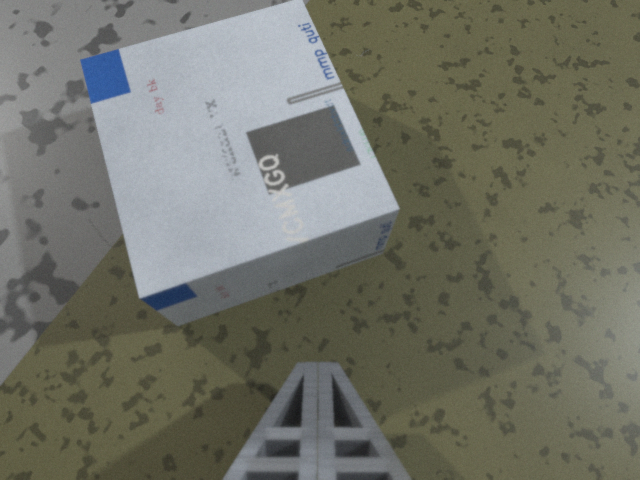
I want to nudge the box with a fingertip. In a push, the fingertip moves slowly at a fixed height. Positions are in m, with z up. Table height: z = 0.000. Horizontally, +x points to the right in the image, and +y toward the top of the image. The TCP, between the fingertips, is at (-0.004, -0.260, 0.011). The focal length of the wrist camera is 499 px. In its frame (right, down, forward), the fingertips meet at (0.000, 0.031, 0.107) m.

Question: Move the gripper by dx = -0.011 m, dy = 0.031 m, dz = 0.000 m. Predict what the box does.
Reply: It slides along with almost no turn.
